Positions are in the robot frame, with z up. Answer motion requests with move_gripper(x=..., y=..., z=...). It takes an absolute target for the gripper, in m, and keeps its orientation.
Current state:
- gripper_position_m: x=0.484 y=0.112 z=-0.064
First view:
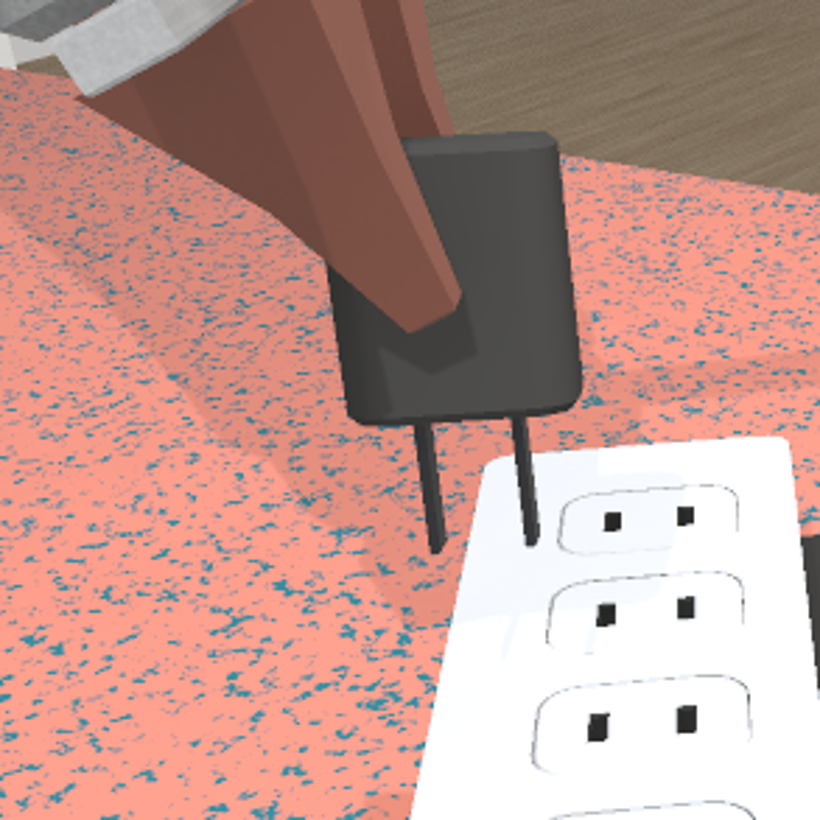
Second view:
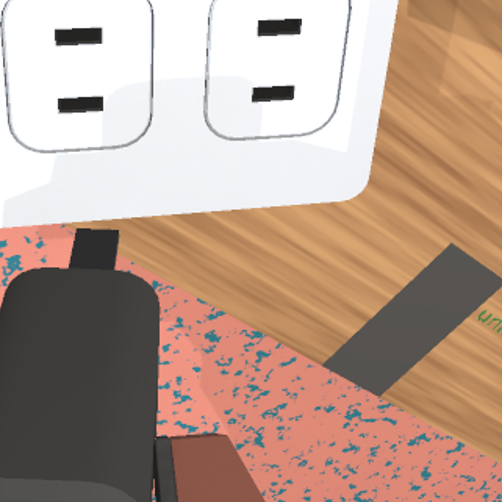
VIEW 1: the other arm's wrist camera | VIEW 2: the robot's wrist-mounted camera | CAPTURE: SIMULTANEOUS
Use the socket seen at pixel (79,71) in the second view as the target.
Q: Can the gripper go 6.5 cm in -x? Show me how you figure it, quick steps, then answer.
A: Now at x=0.484 y=0.112 z=-0.064
Move by x=-0.065 y=0.000 z=0.000
x: 0.484 - 0.065 = 0.419
y: 0.112 + 0.000 = 0.112
z: -0.064 + 0.000 = -0.064
So: move_gripper(x=0.419, y=0.112, z=-0.064)
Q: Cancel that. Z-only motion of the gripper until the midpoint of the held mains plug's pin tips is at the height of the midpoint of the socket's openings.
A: move_gripper(x=0.484, y=0.112, z=-0.094)
